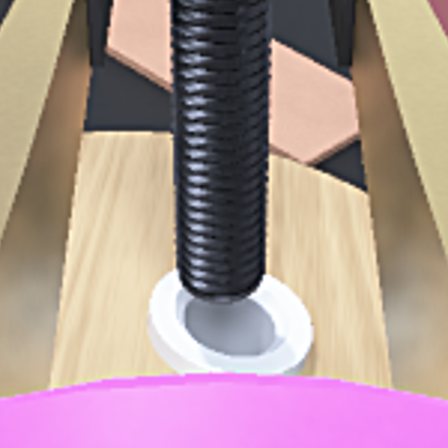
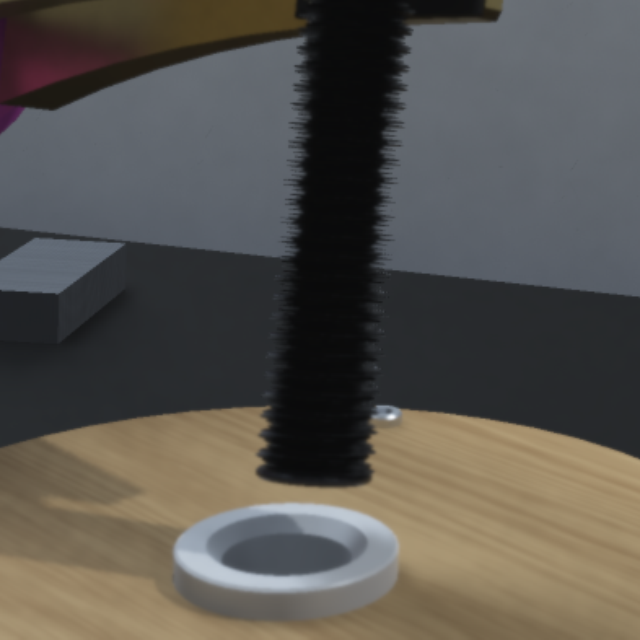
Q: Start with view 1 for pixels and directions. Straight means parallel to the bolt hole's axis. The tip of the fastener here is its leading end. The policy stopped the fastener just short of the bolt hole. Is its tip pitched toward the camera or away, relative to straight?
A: Its tip is pitched away from the camera.
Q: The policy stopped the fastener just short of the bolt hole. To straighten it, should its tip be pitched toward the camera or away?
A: Its tip should be pitched toward the camera.
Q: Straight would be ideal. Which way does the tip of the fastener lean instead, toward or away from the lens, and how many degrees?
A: Away from the lens, 9°
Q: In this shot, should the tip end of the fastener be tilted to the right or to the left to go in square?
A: It should be tilted to the left.
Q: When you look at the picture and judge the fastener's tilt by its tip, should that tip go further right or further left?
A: The tip should go further left.
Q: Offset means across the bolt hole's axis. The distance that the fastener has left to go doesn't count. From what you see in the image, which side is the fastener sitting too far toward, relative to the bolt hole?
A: The left
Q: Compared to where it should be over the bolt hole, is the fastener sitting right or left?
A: left
